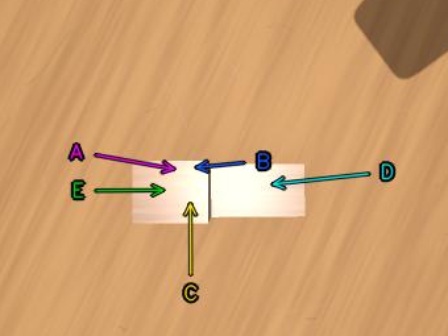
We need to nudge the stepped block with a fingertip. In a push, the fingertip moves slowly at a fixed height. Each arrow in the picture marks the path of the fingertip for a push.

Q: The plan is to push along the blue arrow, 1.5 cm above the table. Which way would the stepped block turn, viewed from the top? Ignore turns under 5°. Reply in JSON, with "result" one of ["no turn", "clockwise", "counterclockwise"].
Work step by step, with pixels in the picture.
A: The push goes from [244, 162] to [197, 167].
In the picture, it goes mostly left.
The center of mass is at [195, 191].
The push's line passes above the center of mass.
Pushing left, above the center of mass, turns it counterclockwise.
Answer: {"result": "counterclockwise"}
